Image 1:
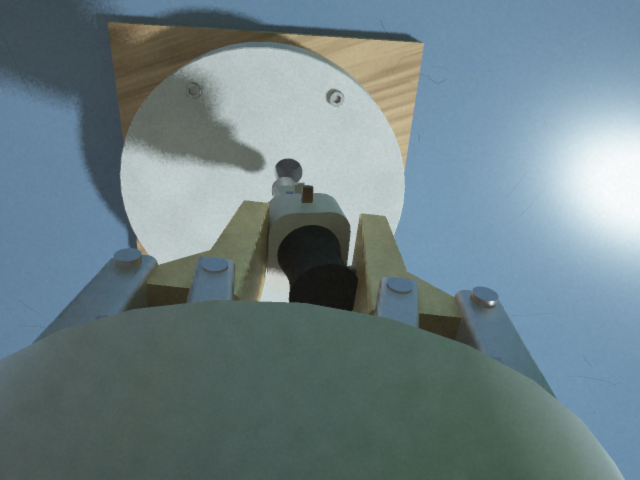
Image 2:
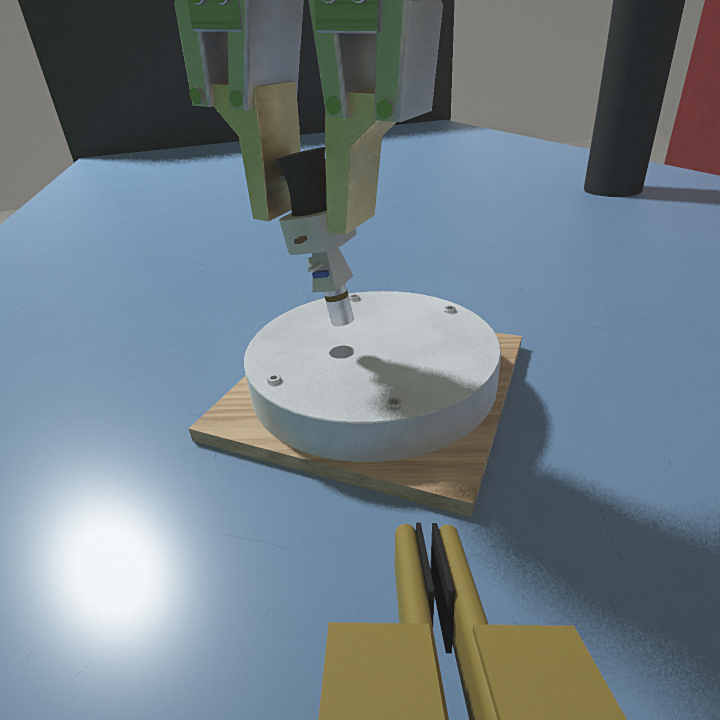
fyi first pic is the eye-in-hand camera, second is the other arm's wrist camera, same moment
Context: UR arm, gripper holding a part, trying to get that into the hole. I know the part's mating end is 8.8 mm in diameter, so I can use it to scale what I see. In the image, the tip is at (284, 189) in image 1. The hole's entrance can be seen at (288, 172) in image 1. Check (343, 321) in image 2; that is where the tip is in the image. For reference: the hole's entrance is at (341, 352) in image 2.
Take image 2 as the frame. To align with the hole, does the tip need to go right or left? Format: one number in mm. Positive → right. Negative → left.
-1.5
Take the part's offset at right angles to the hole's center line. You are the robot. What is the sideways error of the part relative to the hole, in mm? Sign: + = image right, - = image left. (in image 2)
+1.5 mm
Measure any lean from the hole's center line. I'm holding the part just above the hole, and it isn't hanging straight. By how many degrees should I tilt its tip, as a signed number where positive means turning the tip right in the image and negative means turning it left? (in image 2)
-8°
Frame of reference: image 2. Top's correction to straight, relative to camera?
5° toward the camera.
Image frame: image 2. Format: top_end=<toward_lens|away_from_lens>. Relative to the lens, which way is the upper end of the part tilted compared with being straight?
top_end=away_from_lens
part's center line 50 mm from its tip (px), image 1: (315, 269)
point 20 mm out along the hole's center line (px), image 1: (287, 193)
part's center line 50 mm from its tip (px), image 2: (309, 187)
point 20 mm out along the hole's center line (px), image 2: (337, 305)
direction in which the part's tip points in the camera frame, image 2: [0.21, 0.87, 0.45]
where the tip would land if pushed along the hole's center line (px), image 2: (345, 350)
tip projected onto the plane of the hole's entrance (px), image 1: (285, 175)
